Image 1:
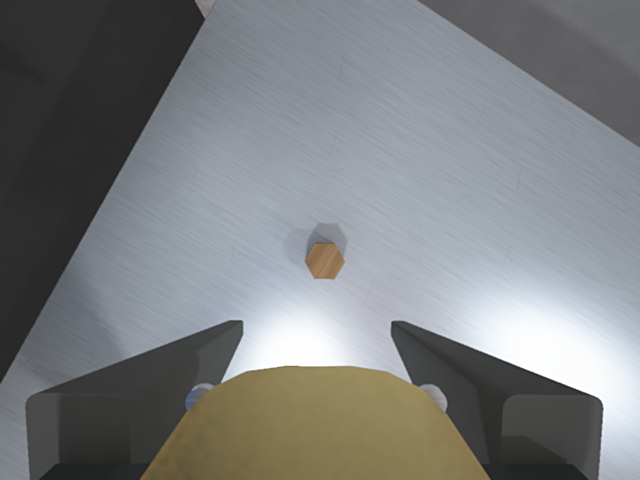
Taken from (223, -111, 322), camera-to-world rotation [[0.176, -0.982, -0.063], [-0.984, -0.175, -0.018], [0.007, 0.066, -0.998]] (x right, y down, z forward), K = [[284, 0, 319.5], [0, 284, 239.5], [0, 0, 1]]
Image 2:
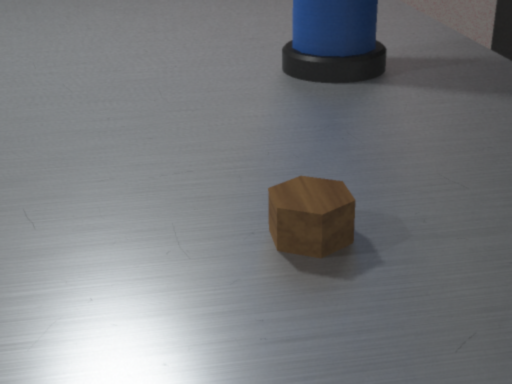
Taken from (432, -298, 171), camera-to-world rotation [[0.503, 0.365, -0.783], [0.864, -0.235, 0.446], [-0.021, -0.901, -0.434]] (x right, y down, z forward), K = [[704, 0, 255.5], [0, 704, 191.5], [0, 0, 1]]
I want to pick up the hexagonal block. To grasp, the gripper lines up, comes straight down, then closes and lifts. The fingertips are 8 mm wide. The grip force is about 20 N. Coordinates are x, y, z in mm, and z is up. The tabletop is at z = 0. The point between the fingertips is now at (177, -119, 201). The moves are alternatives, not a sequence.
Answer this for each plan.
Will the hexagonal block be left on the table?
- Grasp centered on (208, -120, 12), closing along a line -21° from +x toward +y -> Yes
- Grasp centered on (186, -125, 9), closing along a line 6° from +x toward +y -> No
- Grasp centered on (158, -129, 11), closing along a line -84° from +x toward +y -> Yes
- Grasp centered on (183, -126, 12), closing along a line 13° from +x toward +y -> No
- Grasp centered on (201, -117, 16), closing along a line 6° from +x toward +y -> Yes
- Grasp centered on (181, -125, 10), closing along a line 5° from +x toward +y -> No
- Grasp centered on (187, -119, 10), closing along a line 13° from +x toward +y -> No
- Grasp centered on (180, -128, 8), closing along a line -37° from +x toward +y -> No
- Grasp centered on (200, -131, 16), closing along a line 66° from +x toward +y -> Yes
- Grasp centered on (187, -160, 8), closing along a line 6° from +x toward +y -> Yes
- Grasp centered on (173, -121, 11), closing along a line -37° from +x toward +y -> No
